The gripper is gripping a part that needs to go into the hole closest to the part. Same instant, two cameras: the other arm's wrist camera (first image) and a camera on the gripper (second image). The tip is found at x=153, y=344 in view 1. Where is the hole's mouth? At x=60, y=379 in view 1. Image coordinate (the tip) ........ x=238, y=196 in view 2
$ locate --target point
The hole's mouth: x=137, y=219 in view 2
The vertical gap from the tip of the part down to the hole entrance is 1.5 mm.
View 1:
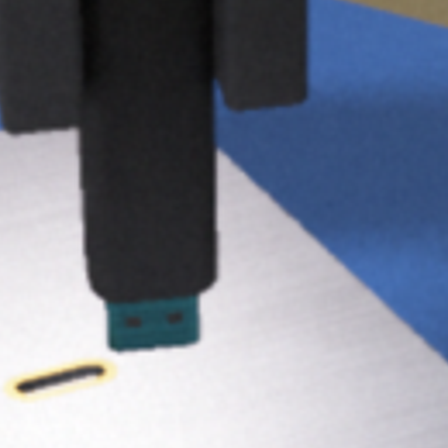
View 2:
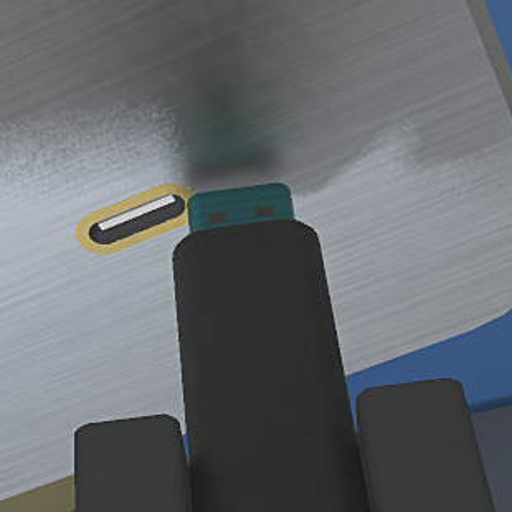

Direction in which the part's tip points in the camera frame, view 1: [0.11, 0.80, 0.59]
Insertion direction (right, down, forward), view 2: [-0.08, -0.66, 0.75]
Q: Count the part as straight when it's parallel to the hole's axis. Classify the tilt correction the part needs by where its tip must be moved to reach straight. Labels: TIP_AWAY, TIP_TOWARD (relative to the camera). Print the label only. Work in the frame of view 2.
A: TIP_AWAY
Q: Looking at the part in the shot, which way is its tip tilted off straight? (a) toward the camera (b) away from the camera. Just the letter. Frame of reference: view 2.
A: a
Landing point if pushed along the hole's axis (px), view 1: x=153, y=358
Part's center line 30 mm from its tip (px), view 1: x=142, y=34
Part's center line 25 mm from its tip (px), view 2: x=273, y=454
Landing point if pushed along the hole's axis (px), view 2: x=236, y=184
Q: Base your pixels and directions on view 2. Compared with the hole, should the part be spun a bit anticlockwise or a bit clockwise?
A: anticlockwise
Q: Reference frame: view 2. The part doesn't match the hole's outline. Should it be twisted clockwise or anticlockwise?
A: anticlockwise
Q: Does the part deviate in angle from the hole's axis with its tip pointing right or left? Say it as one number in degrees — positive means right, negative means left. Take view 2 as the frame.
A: +1
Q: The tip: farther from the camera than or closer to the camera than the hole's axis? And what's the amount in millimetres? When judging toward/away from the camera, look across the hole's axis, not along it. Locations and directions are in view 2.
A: Closer, 2 mm
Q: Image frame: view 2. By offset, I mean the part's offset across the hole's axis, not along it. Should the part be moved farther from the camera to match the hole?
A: Yes
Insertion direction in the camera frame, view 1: [0.09, 0.82, 0.57]
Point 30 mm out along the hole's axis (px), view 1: x=50, y=66
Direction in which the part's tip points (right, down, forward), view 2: [-0.06, -0.68, 0.73]
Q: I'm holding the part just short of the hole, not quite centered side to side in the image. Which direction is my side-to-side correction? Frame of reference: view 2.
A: Leftward.
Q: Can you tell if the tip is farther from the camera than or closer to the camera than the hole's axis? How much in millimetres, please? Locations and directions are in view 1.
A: Farther, 3 mm
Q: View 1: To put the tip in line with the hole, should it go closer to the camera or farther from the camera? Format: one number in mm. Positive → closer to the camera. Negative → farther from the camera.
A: +3
